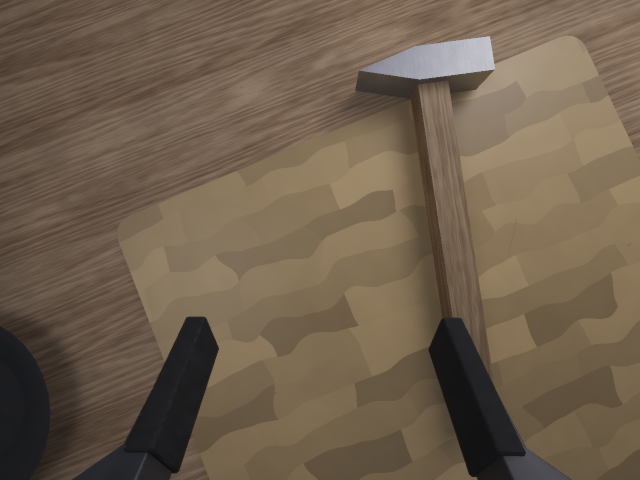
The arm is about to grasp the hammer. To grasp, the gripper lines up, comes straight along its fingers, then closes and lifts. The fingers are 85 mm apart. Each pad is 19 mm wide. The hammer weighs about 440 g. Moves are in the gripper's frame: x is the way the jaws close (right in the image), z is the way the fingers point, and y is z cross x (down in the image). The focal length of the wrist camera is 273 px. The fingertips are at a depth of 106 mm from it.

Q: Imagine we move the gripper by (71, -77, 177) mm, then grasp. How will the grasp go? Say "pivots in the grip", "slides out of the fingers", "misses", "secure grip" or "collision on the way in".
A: collision on the way in
